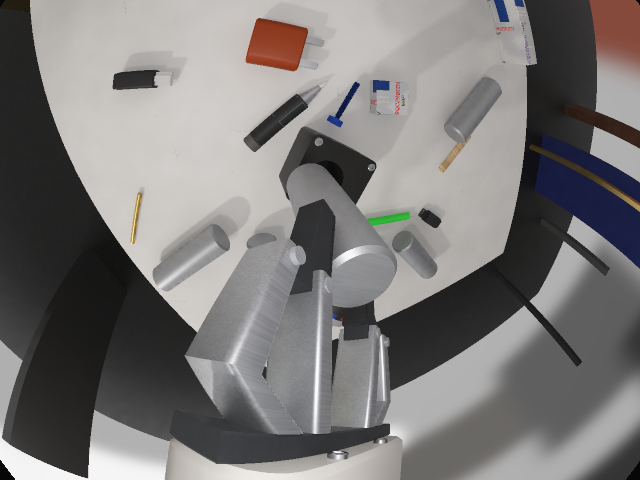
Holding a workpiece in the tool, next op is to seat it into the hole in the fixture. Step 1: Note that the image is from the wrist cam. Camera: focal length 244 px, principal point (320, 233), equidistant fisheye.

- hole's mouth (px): (324, 179)
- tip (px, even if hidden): (309, 184)
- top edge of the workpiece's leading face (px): (308, 165)
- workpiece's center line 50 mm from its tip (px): (328, 220)
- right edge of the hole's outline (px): (343, 177)
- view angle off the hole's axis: 26°
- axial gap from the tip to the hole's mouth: 24.5 mm
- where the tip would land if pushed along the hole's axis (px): (301, 173)
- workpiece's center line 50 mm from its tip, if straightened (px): (331, 219)
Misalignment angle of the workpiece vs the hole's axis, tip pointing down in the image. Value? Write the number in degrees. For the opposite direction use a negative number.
-1
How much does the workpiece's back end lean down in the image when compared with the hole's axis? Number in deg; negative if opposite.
+1
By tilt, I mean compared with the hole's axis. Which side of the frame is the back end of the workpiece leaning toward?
Left
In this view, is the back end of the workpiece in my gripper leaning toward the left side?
Yes
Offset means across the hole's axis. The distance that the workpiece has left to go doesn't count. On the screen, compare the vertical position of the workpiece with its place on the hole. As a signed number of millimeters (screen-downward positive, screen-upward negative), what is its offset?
-7.1 mm
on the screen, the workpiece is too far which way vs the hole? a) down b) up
b
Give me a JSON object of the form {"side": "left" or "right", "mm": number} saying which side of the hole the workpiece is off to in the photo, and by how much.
{"side": "left", "mm": 18.4}
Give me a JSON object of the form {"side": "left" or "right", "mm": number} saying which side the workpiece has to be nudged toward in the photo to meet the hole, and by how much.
{"side": "right", "mm": 18.4}
